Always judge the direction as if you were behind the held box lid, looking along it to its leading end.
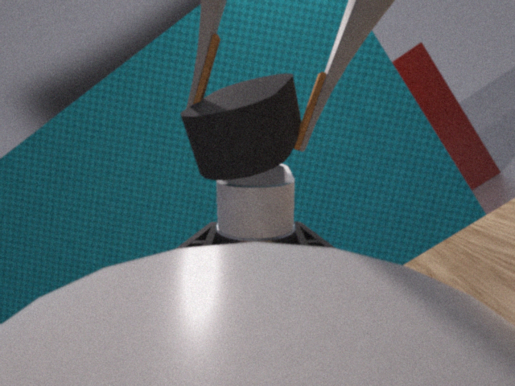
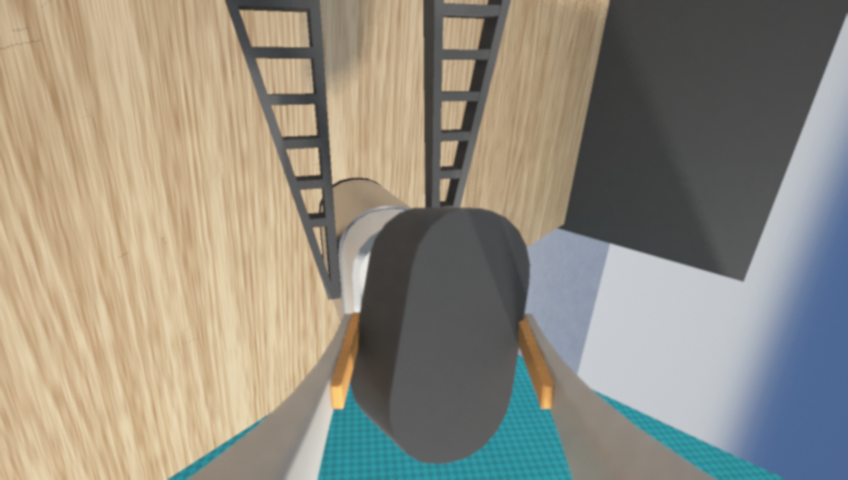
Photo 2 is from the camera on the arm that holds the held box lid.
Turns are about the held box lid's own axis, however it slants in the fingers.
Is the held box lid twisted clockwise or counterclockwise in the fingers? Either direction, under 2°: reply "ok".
clockwise
